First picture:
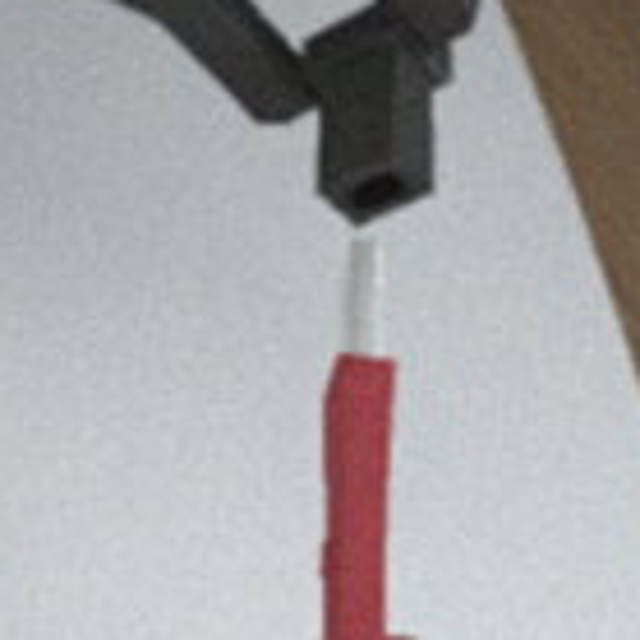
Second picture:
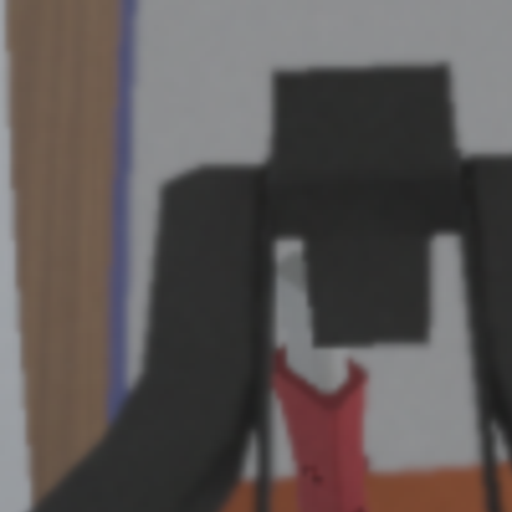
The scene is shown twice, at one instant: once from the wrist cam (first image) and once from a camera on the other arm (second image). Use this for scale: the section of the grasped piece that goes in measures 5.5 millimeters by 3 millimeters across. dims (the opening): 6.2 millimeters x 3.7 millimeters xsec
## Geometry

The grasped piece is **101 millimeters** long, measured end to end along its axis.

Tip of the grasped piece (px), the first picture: (361, 255)
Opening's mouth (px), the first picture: (374, 192)
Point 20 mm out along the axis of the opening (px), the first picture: (371, 352)
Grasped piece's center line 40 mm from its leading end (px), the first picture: (353, 613)
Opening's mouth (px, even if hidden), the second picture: (370, 310)
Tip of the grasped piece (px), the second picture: (307, 275)
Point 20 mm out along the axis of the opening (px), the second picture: (374, 423)
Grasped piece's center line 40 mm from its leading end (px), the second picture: (329, 476)
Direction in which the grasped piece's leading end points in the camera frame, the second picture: [-0.02, -0.62, -0.78]
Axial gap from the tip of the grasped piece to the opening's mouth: 2.2 mm
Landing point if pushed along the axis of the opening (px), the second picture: (305, 260)
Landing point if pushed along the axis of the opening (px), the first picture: (362, 239)
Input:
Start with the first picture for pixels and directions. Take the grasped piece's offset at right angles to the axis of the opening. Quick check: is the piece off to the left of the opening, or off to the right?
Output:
It's off to the left.
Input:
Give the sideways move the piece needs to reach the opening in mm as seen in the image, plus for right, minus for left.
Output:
+1.1 mm
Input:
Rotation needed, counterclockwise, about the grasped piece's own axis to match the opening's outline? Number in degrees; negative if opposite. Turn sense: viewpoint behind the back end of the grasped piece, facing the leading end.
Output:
-41
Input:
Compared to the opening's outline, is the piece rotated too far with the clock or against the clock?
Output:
against
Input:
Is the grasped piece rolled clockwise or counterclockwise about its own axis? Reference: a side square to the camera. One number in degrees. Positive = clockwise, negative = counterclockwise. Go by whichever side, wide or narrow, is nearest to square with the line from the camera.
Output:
12
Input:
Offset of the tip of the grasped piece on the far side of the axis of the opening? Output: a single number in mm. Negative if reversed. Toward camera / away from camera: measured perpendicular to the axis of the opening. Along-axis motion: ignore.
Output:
7.0
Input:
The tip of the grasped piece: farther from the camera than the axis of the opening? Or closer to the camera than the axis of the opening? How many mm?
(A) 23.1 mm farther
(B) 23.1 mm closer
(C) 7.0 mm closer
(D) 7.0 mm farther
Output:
D
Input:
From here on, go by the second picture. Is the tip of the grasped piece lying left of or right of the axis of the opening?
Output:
Left
